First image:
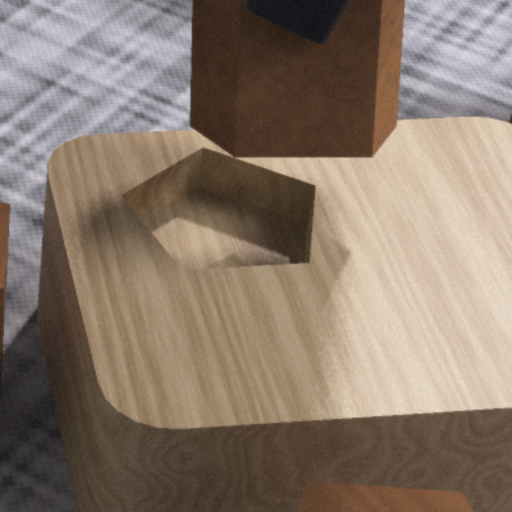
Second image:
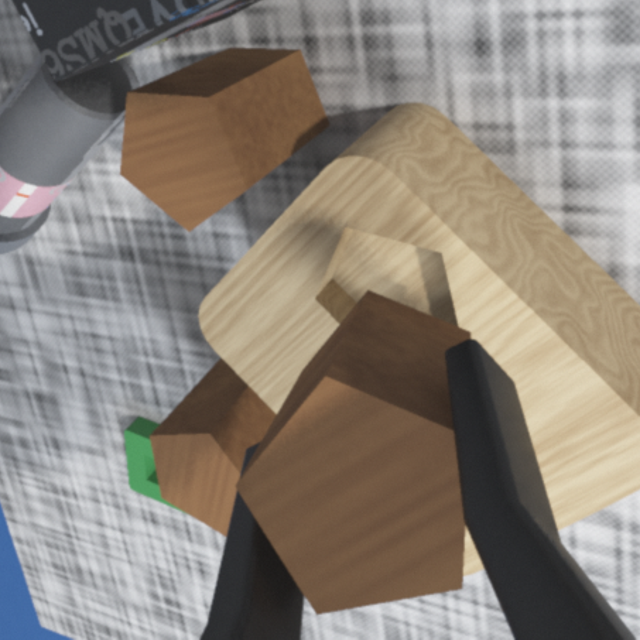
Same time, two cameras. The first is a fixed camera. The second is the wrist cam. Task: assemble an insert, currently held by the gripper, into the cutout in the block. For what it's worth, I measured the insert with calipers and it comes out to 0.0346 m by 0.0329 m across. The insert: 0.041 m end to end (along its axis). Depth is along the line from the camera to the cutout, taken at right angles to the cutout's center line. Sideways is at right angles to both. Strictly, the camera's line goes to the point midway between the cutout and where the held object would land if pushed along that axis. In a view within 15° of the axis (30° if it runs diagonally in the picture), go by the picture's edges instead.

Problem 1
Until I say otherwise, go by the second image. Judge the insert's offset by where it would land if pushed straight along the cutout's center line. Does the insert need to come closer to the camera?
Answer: Yes.

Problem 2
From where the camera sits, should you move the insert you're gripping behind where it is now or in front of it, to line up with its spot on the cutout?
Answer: In front

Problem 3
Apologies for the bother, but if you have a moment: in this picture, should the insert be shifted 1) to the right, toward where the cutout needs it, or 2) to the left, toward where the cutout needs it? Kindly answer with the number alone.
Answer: 2

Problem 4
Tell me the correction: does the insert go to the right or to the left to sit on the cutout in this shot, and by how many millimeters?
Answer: To the left, 9.2 millimeters

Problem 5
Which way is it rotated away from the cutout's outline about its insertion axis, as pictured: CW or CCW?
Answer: CW

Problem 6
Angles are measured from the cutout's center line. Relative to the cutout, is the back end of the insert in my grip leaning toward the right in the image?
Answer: Yes

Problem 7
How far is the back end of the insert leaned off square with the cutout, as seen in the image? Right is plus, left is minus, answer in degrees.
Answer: 5.0°

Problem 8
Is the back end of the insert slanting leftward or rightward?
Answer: It slants rightward.

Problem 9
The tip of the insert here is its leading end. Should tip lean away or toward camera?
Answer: toward

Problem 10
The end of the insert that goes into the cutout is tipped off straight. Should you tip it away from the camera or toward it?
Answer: toward

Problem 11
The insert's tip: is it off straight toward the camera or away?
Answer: Away, by 21.4°.
